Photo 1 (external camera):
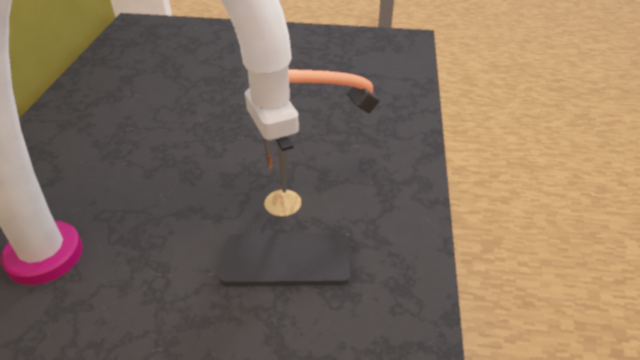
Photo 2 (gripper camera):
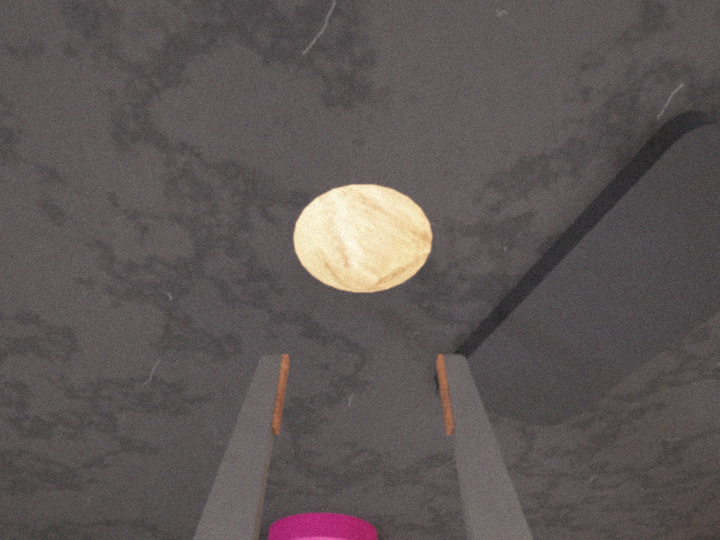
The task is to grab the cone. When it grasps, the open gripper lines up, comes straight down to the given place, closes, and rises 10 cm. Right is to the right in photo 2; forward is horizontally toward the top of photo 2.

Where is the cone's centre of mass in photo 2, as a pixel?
(362, 253)
